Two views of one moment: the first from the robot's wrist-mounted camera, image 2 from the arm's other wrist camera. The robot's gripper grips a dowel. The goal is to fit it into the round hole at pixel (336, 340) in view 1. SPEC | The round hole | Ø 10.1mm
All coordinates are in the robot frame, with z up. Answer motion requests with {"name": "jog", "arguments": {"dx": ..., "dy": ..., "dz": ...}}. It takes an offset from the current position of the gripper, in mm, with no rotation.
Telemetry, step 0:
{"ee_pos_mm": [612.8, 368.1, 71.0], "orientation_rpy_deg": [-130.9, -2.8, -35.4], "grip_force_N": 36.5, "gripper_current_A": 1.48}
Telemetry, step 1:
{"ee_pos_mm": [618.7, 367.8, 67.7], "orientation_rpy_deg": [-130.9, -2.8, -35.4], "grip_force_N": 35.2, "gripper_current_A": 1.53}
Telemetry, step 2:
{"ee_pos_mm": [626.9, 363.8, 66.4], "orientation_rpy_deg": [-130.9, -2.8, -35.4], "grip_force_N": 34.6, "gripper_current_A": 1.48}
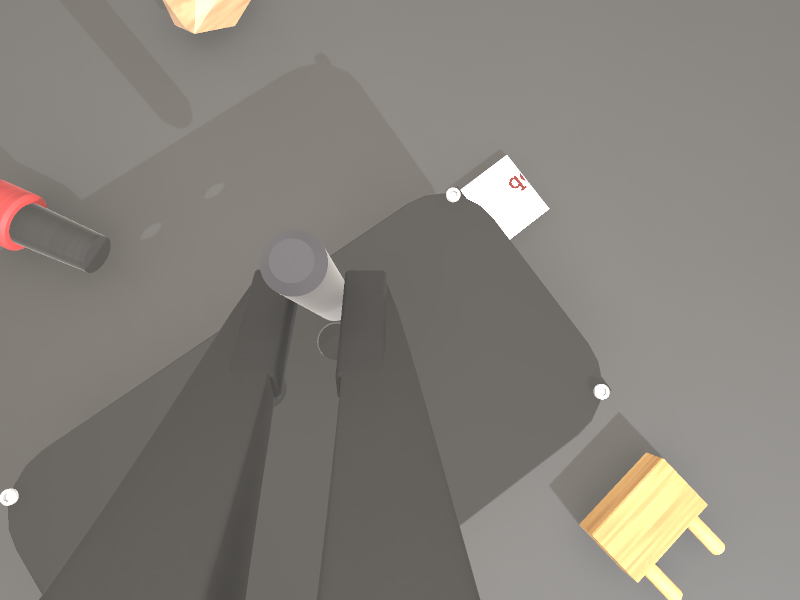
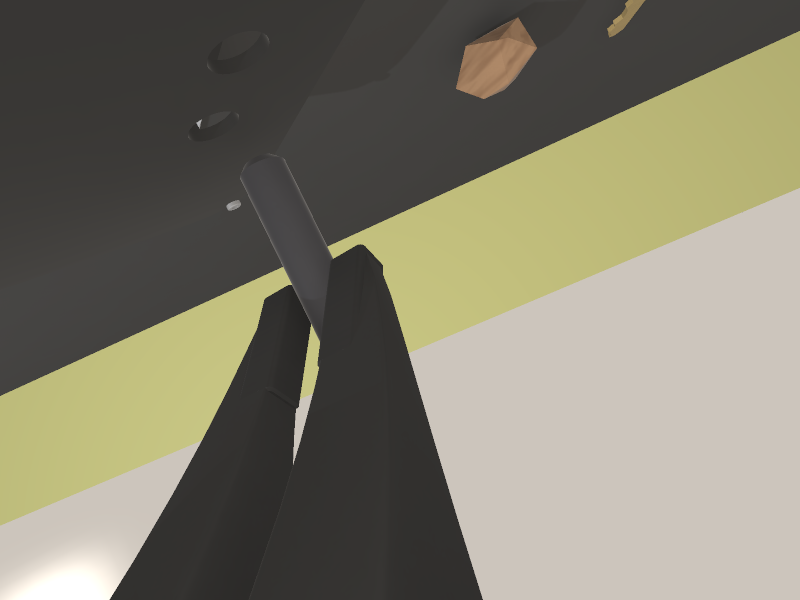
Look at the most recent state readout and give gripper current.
1.48 A
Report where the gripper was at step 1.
[618.7, 367.8, 67.7]
